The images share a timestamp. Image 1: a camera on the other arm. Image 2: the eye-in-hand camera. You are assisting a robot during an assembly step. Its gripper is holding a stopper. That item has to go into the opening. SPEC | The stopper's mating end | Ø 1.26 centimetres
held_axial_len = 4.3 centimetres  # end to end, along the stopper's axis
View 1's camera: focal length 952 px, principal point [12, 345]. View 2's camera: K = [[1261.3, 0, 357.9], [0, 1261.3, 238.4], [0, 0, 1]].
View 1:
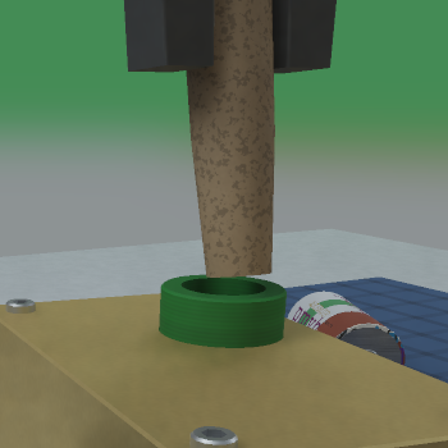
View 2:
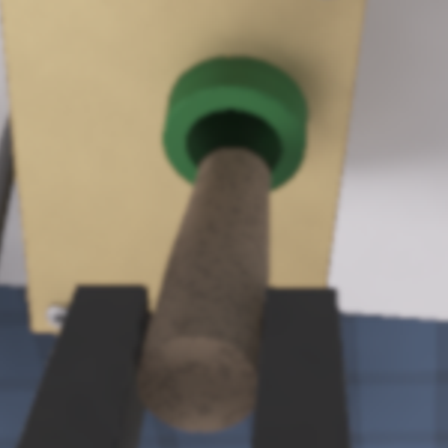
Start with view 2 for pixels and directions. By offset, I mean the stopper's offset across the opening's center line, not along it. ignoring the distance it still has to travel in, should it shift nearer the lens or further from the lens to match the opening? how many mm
nearer the lens, 3.7 mm
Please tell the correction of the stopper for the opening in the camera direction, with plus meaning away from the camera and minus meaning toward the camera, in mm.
-3.7 mm
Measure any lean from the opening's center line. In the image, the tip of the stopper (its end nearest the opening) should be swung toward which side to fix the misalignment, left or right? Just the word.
left
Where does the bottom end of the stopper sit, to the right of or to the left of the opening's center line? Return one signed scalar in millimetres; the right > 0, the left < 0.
0.6
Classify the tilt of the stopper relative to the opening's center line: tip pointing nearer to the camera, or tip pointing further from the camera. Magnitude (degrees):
10 degrees further
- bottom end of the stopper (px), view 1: [238, 274]
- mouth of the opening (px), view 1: [223, 286]
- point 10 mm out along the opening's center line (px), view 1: [227, 223]
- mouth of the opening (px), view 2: [234, 146]
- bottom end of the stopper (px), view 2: [234, 180]
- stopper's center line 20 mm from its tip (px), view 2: [219, 264]
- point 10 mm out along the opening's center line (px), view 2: [228, 196]
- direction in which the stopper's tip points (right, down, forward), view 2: [0.01, -0.55, 0.83]
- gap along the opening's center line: 2.6 mm
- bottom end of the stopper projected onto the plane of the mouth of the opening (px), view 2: [235, 168]
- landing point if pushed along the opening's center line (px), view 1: [237, 291]
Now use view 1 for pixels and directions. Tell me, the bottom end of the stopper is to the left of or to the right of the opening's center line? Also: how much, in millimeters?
2.3 mm right
